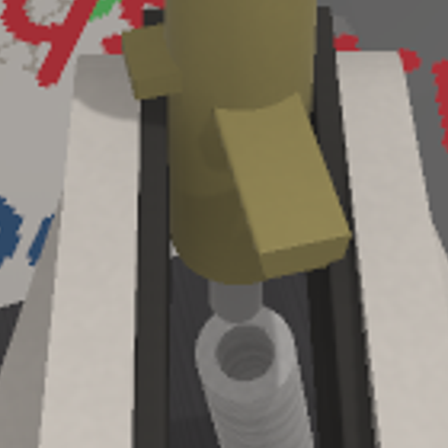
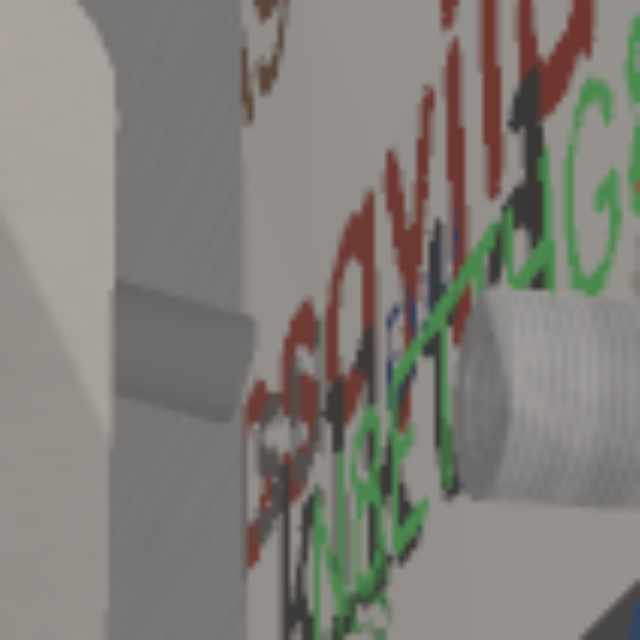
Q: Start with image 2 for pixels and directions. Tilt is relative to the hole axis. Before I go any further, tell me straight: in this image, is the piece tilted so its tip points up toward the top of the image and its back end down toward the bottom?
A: No
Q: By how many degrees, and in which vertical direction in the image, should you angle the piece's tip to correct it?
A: 11° up
